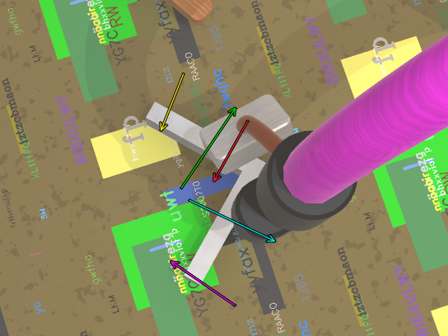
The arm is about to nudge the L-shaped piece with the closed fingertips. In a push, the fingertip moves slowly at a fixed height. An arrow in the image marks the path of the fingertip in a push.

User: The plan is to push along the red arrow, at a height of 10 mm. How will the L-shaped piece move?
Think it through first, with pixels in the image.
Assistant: The push goes from (247, 121) to (214, 180).
In the image, it goes mostly down.
The center of mass is at (212, 184).
The push's line passes through the center of mass.
Pushing down, through the center of mass, slides it with almost no turn.
Answer: It slides along with almost no turn.
